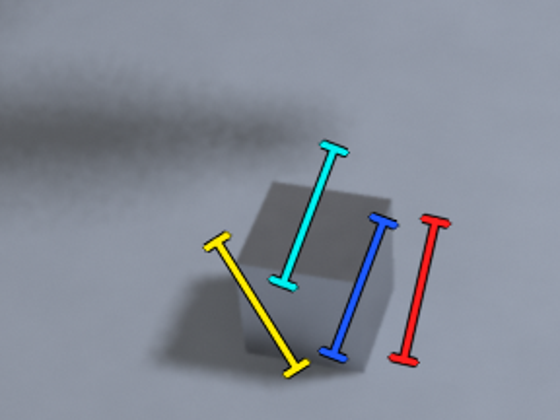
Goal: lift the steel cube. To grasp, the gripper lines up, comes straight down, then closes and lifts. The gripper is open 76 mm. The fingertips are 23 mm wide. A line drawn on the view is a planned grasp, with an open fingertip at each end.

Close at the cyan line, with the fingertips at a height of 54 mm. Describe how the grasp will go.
The fingers miss it, and close on air.
